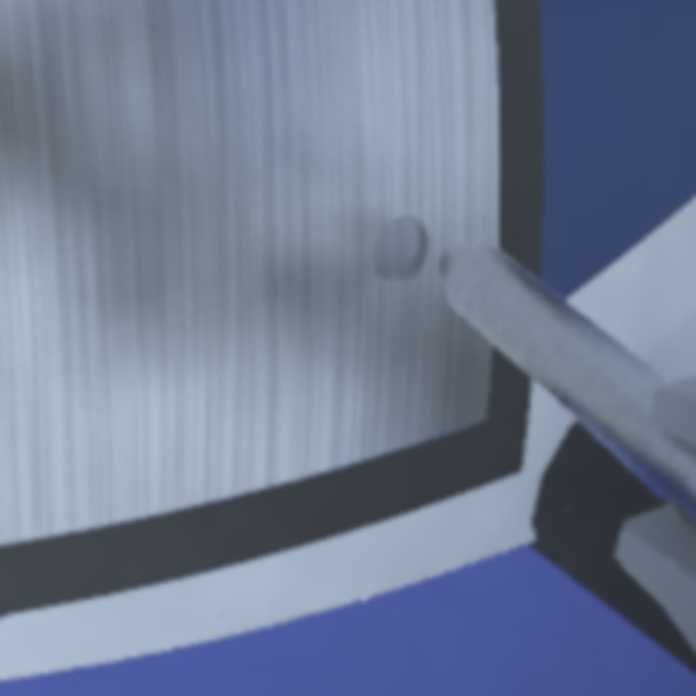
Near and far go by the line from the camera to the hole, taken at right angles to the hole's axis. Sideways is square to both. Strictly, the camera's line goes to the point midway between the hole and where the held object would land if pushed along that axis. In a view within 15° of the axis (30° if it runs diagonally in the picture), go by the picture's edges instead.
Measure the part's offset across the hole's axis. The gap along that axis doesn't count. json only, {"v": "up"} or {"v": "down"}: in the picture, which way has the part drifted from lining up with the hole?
{"v": "up"}

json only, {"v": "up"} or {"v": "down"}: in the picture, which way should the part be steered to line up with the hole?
{"v": "down"}

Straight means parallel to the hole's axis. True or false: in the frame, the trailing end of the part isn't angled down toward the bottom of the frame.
False

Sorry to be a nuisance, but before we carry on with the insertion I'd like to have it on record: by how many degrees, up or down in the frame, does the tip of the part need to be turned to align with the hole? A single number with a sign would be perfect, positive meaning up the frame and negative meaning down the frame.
-10°

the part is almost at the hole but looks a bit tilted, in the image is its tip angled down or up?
its tip is angled up.

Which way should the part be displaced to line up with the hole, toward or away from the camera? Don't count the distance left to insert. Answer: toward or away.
toward
